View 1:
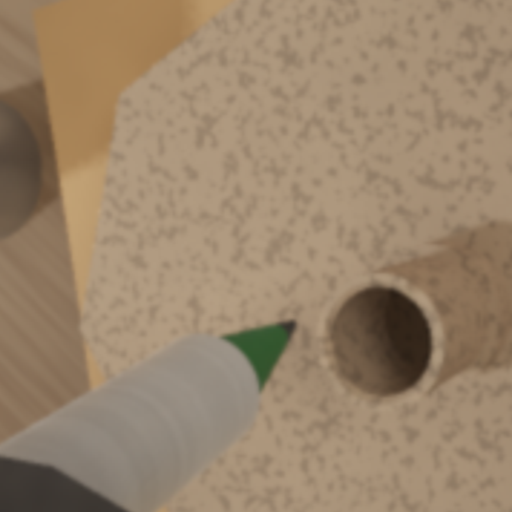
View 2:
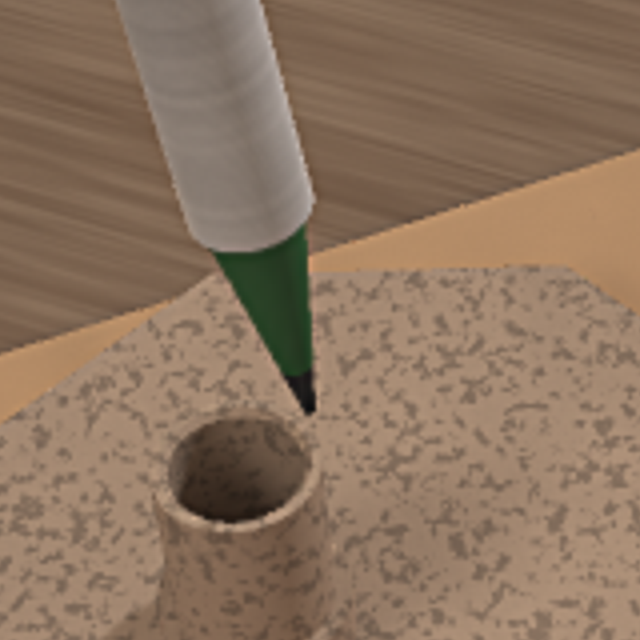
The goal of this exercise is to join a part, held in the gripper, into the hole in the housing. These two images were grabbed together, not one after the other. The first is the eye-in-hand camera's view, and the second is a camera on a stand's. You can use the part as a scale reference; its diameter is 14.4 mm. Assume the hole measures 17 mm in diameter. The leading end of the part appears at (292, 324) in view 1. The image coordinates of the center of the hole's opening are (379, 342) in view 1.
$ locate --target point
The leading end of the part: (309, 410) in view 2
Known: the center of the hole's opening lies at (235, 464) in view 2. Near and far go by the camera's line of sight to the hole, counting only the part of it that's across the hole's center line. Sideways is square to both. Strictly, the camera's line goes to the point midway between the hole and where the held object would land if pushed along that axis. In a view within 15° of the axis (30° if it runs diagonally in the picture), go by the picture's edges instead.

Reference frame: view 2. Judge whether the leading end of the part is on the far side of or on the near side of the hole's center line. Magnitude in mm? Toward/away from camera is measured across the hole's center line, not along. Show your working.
View 2: leading end at (309, 410), hole at (235, 464)
View 1: leading end at (292, 324), hole at (379, 342)
Let g be the gap along the axis, d the offset away from view 2's camera, and s the offset to the right in view 2
s ≈ 9.7 mm
In view 2 it looks 5.0 mm out along the axis: 0.65 g + 0.76 d - 0.02 s = 5.0
In view 1 it looks -7.8 mm across the axis (down is positive): 0.84 d - 0.55 s = -7.8
Solving: g = 11.4 mm, d = -2.9 mm
Answer: Near side, 2.9 mm
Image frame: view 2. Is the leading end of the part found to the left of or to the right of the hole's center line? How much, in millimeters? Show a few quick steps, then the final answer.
Leading end at (309, 410), hole at (235, 464)
Gap along the axis ≈ 11.5 mm
Pushed straight in, it lands at (317, 472)
Its miss has a component of 80.0 px right
Scale that way ≈ 8.21 px/mm
Offset = 80.0 / 8.21 = 9.7 mm
Answer: Right, 9.7 mm
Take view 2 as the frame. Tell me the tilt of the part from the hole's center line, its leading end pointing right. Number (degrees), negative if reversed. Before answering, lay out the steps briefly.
Leading end at (309, 410)
50 mm back along its center line: (214, 87)
If it were straight, that would be at (273, 104)
The difference has a component of 56.0 px left
At about 9.44 px/mm, that's 56.0 / 9.44 = 5.9 mm
Its rear end leans asin(5.9 / 50) = 7° that way, so its leading end points right
Answer: 7
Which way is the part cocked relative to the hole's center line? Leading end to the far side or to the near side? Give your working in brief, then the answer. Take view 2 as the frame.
Leading end at (309, 410)
50 mm back along its center line: (214, 87)
If it were straight, that would be at (273, 104)
The difference has a component of 27.0 px to the far side
At about 6.4 px/mm, that's 27.0 / 6.4 = 4.2 mm
Its rear end leans asin(4.2 / 50) = 5° that way, so its leading end points to the near side
Answer: Near side
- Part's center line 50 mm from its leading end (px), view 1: (138, 440)
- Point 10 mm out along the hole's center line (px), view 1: (354, 354)
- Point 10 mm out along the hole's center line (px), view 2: (227, 411)
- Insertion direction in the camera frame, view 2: [-0.01, 0.65, 0.76]
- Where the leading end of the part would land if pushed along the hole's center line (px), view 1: (323, 313)
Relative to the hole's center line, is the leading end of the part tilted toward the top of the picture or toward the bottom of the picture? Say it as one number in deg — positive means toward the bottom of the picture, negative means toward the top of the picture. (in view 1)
-8
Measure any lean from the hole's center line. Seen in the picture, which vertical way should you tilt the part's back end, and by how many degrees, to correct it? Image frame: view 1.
Up, 8°
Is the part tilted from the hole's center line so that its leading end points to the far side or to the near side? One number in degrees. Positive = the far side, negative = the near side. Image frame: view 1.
4
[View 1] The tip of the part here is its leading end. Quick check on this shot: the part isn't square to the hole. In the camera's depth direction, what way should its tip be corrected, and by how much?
Toward the camera, 4°
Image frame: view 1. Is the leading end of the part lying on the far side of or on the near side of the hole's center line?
Far side
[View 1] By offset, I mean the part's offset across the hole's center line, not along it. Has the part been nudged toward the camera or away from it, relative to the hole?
Away from it
